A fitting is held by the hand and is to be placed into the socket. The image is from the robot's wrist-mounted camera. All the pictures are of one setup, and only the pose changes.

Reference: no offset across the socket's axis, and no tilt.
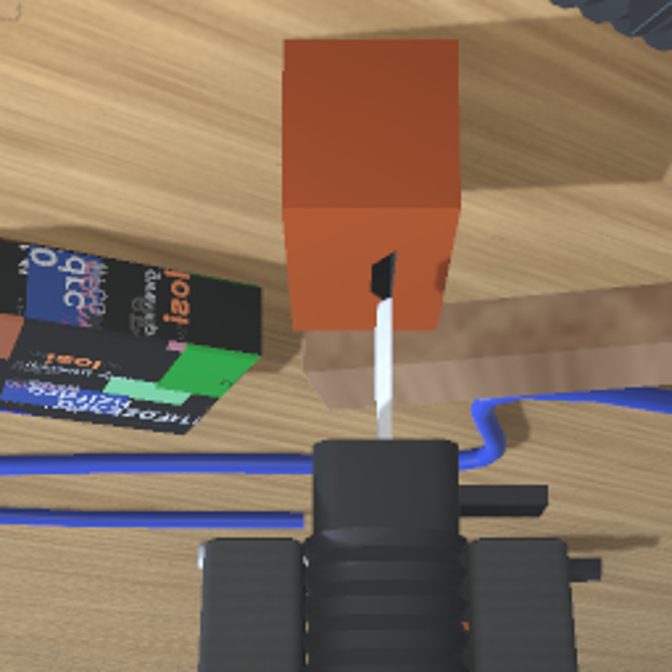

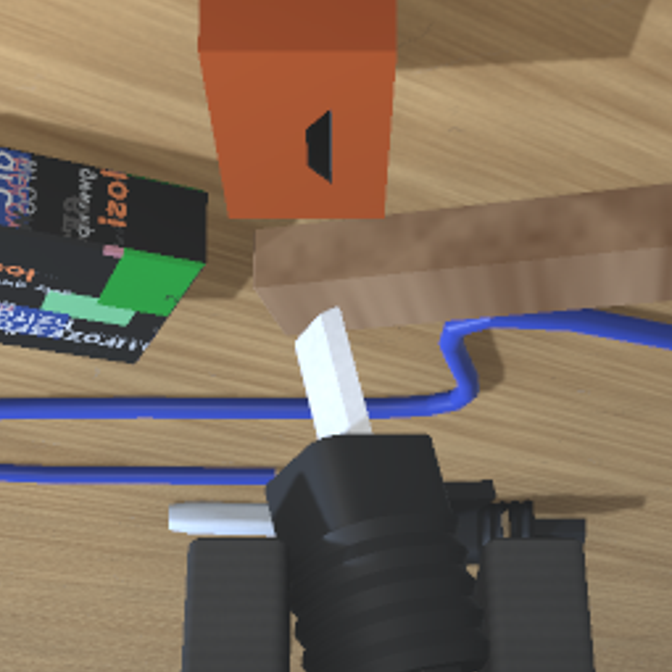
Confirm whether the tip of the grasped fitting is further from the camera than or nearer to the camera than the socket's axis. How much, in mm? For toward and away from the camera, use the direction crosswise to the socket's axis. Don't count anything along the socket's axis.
further, 14.4 mm
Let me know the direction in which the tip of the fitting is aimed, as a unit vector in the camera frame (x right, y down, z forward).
[-0.23, -0.95, 0.22]

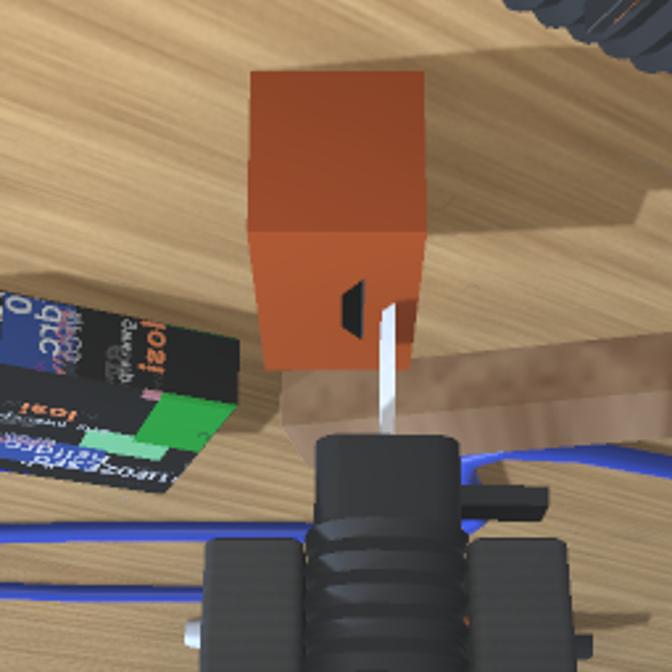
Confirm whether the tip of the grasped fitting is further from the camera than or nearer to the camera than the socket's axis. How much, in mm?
further, 2.9 mm
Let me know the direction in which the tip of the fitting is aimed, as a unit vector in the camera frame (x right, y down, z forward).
[0.02, -0.97, 0.25]

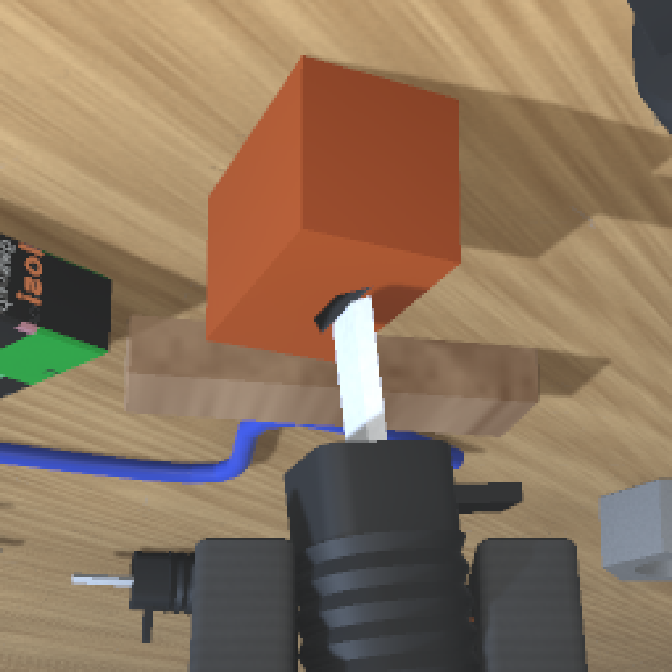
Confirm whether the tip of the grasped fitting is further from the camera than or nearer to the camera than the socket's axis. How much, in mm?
nearer, 2.6 mm
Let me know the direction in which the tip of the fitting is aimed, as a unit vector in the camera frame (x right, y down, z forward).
[-0.11, -0.99, 0.11]

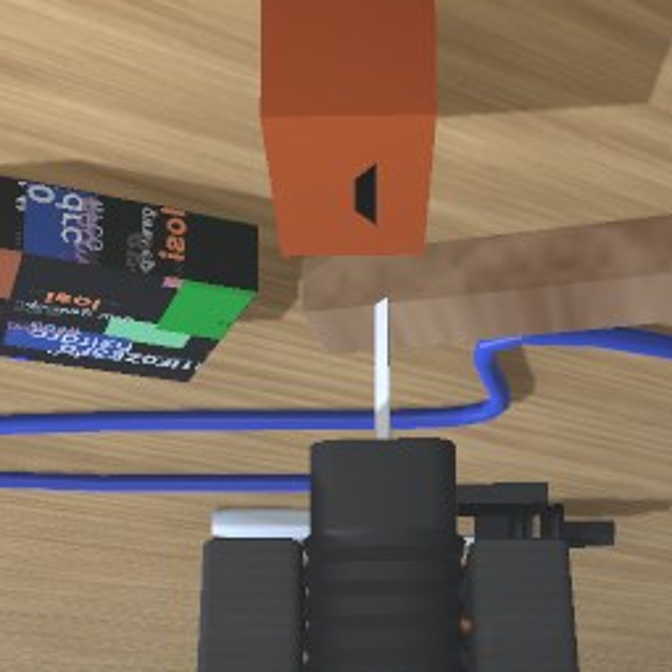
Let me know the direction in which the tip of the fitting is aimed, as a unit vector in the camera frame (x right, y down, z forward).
[0.00, -0.99, 0.16]

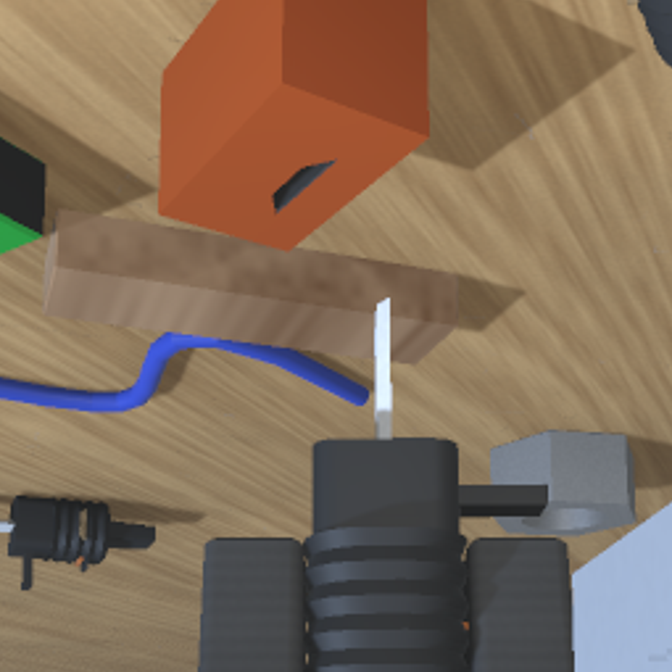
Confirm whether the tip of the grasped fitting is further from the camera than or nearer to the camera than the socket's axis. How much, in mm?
further, 0.5 mm
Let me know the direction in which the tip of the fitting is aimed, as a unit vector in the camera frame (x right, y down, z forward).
[0.00, -0.99, 0.17]

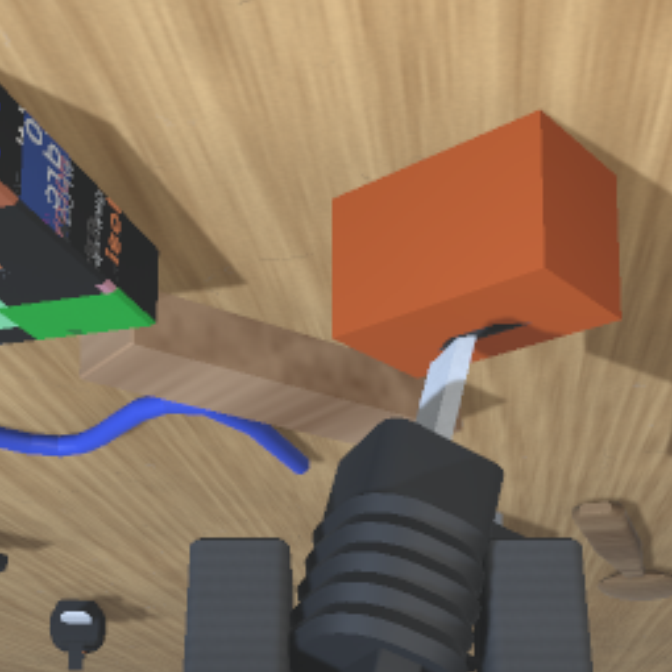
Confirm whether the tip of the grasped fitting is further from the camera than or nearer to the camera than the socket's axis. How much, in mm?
nearer, 5.6 mm
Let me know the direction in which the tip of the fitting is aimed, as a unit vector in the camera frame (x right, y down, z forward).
[0.24, -0.88, 0.42]

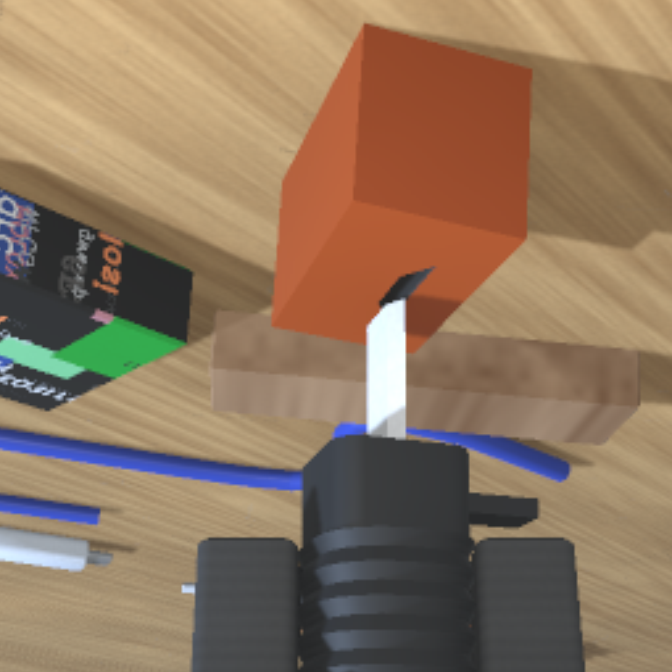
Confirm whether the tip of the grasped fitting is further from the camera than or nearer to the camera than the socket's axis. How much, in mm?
further, 4.5 mm
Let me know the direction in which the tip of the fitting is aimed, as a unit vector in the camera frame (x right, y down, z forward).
[0.00, -0.99, 0.16]
